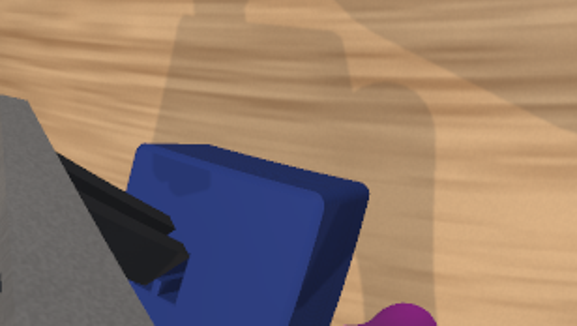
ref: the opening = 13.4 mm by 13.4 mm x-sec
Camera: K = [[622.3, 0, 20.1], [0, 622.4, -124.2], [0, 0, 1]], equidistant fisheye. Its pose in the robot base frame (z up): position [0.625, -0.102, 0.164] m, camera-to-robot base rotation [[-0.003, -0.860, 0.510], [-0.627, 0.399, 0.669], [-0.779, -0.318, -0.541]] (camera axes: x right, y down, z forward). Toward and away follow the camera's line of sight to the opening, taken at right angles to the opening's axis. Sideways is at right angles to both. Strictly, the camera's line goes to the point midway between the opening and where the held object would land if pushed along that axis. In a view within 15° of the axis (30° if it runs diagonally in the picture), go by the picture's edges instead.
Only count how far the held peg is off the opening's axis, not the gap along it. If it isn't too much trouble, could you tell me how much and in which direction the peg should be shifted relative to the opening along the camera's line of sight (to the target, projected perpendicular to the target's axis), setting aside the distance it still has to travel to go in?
9.4 mm away from the camera
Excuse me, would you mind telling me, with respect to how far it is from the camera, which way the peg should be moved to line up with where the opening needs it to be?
Farther from the camera
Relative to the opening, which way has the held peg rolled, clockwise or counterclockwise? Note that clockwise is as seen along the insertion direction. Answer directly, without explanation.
clockwise
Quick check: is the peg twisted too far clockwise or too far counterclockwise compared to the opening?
clockwise
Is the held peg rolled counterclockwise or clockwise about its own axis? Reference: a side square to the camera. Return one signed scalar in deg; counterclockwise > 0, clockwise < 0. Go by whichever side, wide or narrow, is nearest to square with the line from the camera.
-35
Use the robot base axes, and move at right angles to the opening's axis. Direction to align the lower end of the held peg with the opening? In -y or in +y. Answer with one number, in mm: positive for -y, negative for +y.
-8.7
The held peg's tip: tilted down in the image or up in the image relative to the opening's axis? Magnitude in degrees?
18° down
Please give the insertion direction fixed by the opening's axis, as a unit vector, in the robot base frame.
[0.00, 0.00, -1.00]
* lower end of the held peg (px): [159, 251]
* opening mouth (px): [159, 270]
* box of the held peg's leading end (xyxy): [132, 223, 187, 279]
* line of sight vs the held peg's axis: 34°
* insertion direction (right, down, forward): [0.78, 0.32, 0.54]
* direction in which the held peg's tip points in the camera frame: [0.65, 0.63, 0.42]
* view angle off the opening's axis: 40°
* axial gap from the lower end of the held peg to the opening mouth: 10.6 mm
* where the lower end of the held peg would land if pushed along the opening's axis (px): [188, 246]
